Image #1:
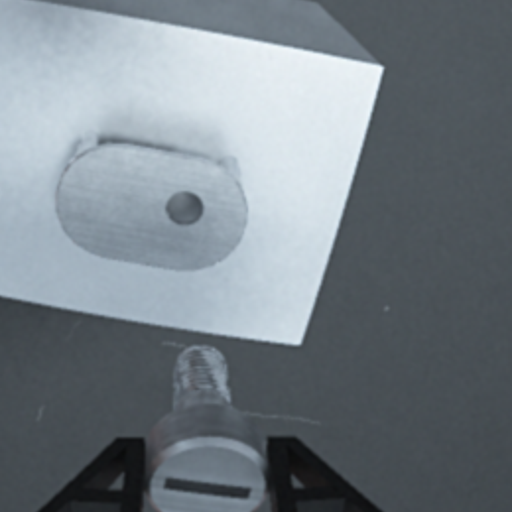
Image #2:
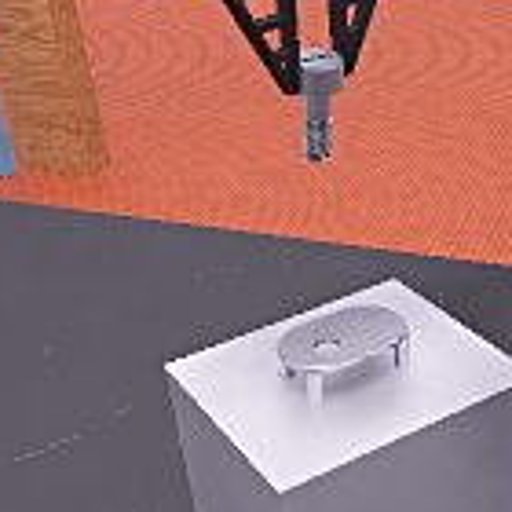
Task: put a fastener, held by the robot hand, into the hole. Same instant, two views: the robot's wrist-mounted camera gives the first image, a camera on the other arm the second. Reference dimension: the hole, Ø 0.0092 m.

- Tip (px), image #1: (200, 365)

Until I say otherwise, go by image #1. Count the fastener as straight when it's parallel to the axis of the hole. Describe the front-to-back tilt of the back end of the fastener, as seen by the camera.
Leaning toward the camera

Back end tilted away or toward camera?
toward
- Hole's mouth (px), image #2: (327, 345)
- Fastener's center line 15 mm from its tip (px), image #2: (316, 106)
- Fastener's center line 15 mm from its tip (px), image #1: (203, 423)

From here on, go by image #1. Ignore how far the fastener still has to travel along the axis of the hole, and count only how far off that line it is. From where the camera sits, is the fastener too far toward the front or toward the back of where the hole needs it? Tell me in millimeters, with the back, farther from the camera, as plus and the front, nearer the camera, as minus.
-6 mm

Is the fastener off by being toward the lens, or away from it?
Toward the lens, 6 mm.
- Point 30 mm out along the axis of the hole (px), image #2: (320, 266)
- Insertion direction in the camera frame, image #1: [0.00, -0.29, 0.96]
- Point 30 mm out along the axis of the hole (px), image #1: (184, 272)
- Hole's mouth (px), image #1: (184, 208)
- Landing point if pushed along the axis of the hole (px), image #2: (334, 355)
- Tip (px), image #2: (317, 156)
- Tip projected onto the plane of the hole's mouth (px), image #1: (194, 185)

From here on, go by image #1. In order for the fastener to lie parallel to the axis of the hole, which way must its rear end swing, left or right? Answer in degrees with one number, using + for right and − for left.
-0.8
